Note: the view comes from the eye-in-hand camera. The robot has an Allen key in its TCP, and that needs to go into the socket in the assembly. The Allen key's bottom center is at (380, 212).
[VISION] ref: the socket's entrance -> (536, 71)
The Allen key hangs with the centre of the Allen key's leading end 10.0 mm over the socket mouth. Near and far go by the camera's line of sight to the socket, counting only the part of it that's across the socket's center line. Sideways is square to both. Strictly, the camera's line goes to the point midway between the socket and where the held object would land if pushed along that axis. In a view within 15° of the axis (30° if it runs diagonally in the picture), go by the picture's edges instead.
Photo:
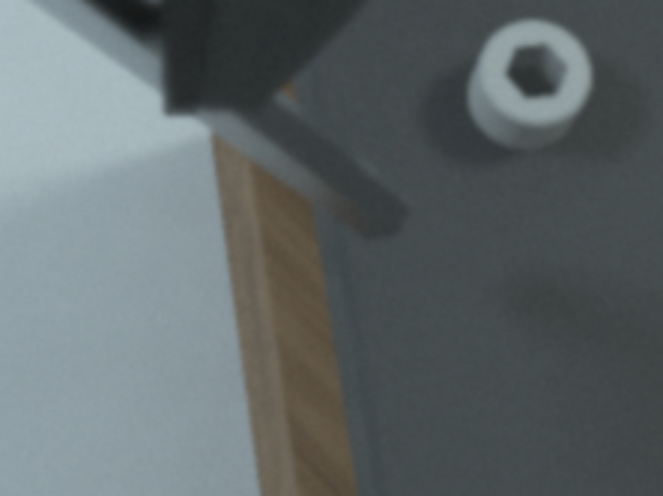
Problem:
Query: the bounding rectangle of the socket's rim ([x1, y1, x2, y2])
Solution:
[505, 43, 567, 99]
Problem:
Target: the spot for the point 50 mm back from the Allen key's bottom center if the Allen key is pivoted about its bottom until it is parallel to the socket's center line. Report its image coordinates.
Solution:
(466, 1)
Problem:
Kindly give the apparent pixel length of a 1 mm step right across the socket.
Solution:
10.6
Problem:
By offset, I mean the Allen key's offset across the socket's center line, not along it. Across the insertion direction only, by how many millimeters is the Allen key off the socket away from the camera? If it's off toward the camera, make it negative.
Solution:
-22.8 mm
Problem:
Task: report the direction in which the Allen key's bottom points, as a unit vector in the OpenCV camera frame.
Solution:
[0.45, 0.33, 0.83]
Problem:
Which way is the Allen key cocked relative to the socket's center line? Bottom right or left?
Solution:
right
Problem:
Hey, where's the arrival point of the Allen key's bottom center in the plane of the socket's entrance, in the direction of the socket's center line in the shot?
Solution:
(368, 241)
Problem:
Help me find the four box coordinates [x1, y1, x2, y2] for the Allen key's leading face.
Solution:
[351, 183, 409, 240]
